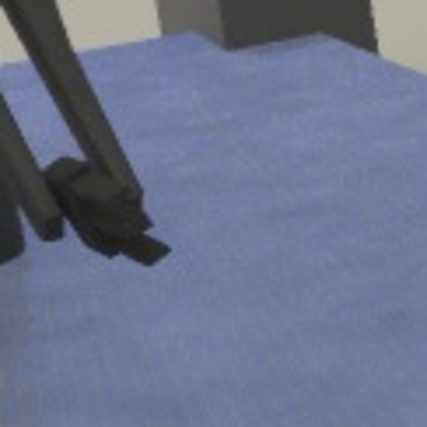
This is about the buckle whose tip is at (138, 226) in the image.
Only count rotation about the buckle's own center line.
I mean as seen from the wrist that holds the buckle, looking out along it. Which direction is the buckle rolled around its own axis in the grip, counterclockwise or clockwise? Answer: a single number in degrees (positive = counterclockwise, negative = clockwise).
-22

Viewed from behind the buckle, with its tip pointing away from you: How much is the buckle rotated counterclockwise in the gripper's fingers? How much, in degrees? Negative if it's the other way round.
-22
